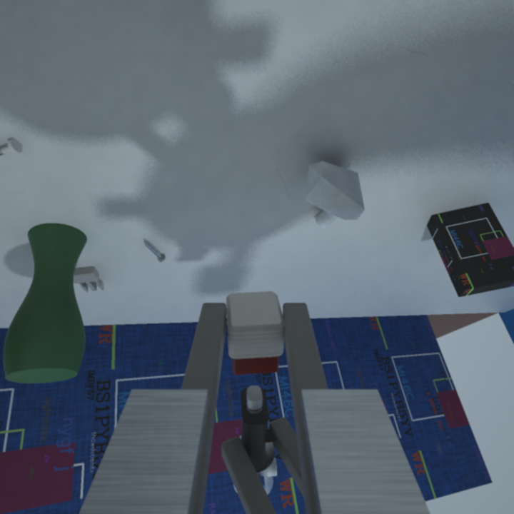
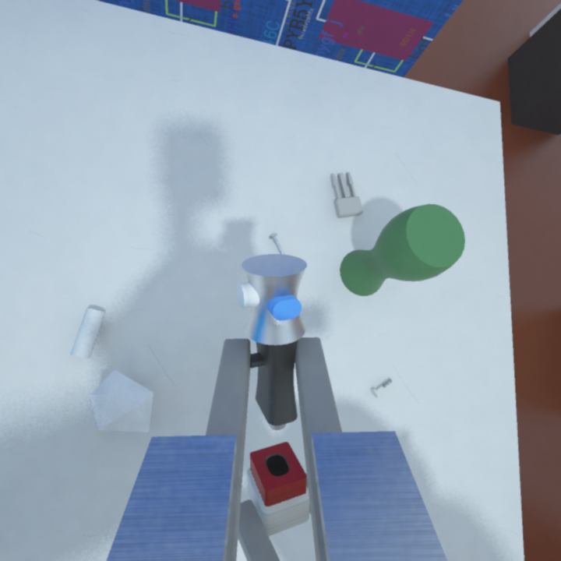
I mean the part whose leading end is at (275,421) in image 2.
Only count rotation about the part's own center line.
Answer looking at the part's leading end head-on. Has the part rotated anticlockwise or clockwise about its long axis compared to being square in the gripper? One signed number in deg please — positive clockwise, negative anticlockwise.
20
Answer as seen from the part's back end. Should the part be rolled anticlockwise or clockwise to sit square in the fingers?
clockwise
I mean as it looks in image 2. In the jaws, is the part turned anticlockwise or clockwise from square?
anticlockwise
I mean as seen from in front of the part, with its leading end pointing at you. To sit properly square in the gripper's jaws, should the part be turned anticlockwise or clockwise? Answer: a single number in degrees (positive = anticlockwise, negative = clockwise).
20
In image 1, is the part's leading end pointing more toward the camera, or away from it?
toward
